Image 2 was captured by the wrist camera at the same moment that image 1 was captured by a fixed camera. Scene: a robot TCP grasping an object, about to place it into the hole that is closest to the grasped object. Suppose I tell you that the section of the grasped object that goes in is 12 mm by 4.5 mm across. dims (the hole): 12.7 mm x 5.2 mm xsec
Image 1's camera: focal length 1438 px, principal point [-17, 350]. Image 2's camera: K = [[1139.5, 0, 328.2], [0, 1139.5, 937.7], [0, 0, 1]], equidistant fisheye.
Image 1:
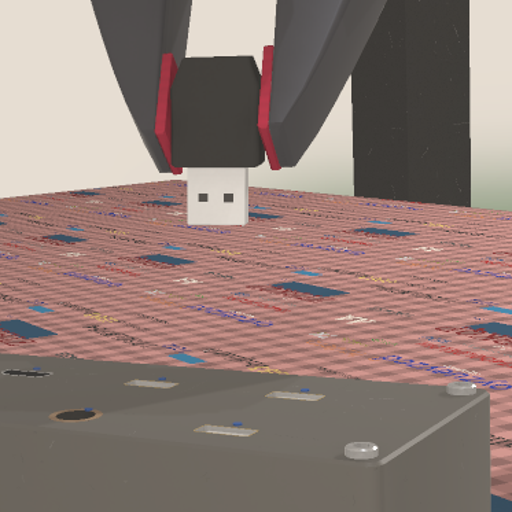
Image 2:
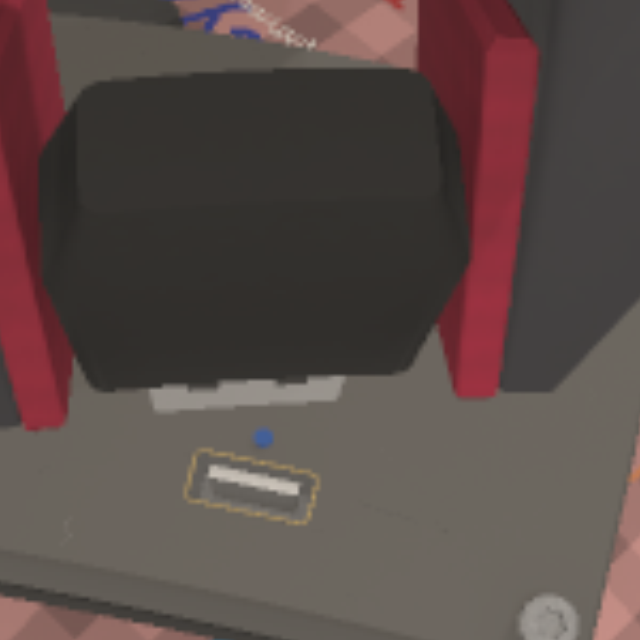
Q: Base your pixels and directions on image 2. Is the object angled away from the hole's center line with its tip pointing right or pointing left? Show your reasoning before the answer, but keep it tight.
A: Tip at [244, 374]
30 mm back along its center line: [255, 177]
If it were straight, that would be at [222, 171]
The difference has a component of 33.2 px right
At about 24.7 px/mm, that's 33.2 / 24.7 = 1.3 mm
Its top leans asin(1.3 / 30) = 2° that way, so its tip points left
So: left

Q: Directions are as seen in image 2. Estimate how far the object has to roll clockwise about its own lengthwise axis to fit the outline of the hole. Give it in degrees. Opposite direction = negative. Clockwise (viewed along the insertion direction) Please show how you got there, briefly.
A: Across its tip, its midline runs from [152, 381] to [335, 370]
Matched to the hole, that would run from [155, 356] to [333, 395]
So it's rolled about 17° counterclockwise
So: 17

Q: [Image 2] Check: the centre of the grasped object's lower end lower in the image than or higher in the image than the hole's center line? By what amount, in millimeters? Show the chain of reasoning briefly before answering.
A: Tip at [244, 374], hole at [251, 486]
Gap along the axis ≈ 44.7 mm
Pushed straight in, it lands at [257, 499]
Its miss has a component of 12.4 px down in the image
Scale that way ≈ 9.23 px/mm
Offset = 12.4 / 9.23 = 1.3 mm
So: lower, 1.3 mm
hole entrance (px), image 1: [225, 430]
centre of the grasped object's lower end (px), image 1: [218, 223]
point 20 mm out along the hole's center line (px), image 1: [221, 339]
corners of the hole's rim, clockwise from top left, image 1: [193, 431], [205, 425], [258, 430], [246, 436]
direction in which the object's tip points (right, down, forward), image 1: [0.04, 0.98, 0.22]
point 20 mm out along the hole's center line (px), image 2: [245, 441]
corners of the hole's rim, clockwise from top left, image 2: [198, 451], [317, 476], [305, 523], [186, 497]
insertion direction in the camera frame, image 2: [-0.04, -0.19, 0.98]
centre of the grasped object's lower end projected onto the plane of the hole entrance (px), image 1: [227, 432]

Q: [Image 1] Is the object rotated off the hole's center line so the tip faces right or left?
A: left

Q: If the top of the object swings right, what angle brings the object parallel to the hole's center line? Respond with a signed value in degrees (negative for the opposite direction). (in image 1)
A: -2
